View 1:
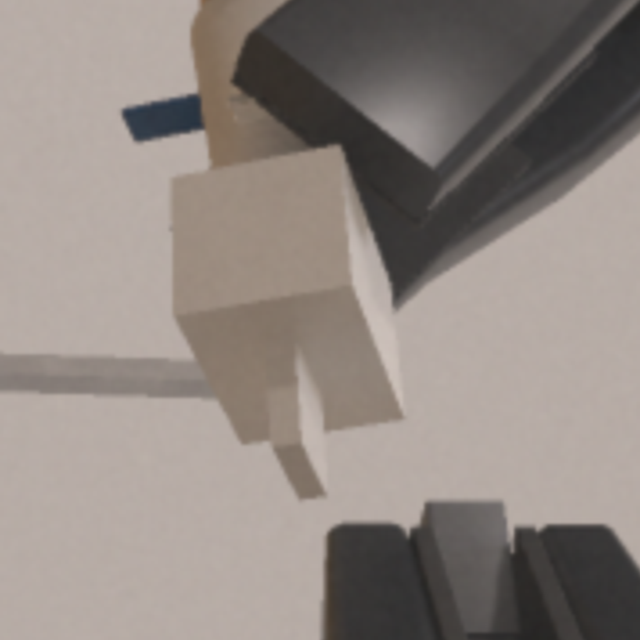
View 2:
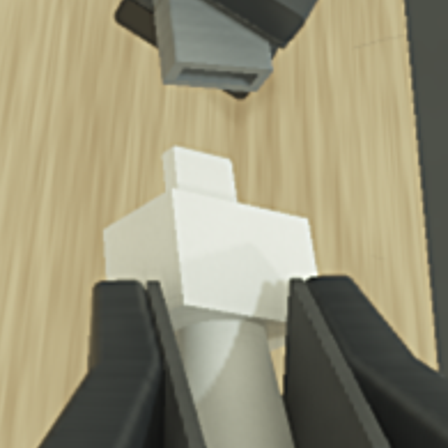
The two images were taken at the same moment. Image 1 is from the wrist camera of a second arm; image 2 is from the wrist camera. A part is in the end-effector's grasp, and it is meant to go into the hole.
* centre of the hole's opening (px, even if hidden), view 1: [453, 540]
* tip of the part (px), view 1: [300, 472]
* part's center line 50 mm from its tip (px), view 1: [271, 25]
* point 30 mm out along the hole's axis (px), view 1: [415, 239]
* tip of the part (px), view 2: [196, 156]
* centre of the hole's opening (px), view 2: [217, 77]
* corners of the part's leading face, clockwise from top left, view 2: [163, 153], [174, 146], [229, 159], [217, 166]
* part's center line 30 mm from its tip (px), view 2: [223, 380]
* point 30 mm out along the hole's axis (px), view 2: [248, 303]
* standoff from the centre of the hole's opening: 5.6 mm
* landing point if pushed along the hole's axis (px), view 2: [192, 119]
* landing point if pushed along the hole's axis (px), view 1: [304, 535]
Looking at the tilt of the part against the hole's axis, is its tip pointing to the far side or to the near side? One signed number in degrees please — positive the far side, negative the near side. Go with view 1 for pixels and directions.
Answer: 0
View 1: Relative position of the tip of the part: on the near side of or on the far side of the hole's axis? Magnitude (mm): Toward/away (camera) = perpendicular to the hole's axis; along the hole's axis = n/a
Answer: near side, 2.7 mm
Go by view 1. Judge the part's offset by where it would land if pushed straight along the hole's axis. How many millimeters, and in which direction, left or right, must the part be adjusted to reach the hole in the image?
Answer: 11.9 mm, right
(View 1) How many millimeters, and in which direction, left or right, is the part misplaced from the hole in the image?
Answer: 11.9 mm, left
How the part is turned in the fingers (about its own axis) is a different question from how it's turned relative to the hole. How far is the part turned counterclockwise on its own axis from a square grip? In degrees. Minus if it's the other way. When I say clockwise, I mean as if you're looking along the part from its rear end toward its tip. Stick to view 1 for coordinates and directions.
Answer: -30
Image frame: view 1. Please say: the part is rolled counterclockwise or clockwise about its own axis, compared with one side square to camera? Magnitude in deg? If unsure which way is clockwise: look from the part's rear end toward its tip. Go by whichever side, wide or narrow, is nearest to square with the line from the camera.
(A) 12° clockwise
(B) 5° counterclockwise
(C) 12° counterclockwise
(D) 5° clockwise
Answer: A
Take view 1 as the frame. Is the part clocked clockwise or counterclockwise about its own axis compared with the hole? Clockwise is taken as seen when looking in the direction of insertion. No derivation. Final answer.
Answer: clockwise
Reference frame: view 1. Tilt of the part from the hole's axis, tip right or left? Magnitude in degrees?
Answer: 0°
